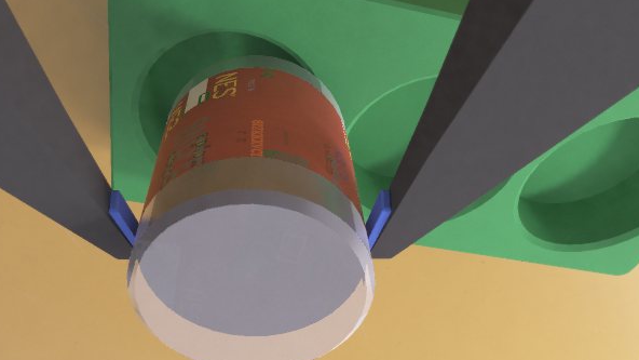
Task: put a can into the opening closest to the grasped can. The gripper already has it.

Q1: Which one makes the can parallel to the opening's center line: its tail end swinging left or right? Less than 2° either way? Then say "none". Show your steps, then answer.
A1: Leading end at (255, 142)
50 mm back along its center line: (252, 245)
If it were straight, that would be at (251, 265)
The difference has a component of 0.9 px left
At about 4.04 px/mm, that's 0.9 / 4.04 = 0.2 mm
Its tail end leans asin(0.2 / 50) = 0° that way
So: none
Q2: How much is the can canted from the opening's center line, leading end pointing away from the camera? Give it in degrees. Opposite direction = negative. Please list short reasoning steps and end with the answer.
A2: Leading end at (255, 142)
50 mm back along its center line: (252, 245)
If it were straight, that would be at (251, 265)
The difference has a component of 18.6 px closer to the camera
At about 2.74 px/mm, that's 18.6 / 2.74 = 6.8 mm
Its tail end leans asin(6.8 / 50) = 8° that way, so its leading end points farther from the camera
So: 8
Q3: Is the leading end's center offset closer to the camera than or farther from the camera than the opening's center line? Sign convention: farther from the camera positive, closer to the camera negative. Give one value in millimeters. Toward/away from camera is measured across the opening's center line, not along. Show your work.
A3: Leading end at (255, 142), opening at (230, 125)
Gap along the axis ≈ 5.1 mm
Pushed straight in, it lands at (256, 132)
Its miss has a component of 5.6 px farther from the camera
Scale that way ≈ 2.75 px/mm
Offset = 5.6 / 2.75 = 2.0 mm
So: 2.0
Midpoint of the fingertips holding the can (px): (253, 252)
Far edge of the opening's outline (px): (227, 194)
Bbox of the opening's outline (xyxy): [138, 35, 320, 194]
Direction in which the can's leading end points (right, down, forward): [0.01, -0.70, 0.72]
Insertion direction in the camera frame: [0.01, -0.79, 0.62]
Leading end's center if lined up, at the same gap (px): (229, 135)
